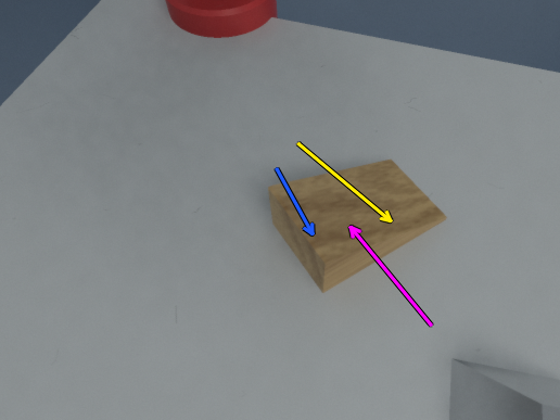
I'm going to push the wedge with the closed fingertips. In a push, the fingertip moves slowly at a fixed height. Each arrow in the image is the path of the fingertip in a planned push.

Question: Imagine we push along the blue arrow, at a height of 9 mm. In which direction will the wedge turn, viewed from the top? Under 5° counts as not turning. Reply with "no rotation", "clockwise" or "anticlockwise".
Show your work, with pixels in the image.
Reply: The push goes from (276, 169) to (312, 233).
In the image, it goes mostly down.
The center of mass is at (344, 220).
The push's line passes left of the center of mass.
Pushing down, left of the center of mass, turns it counterclockwise.
Answer: anticlockwise
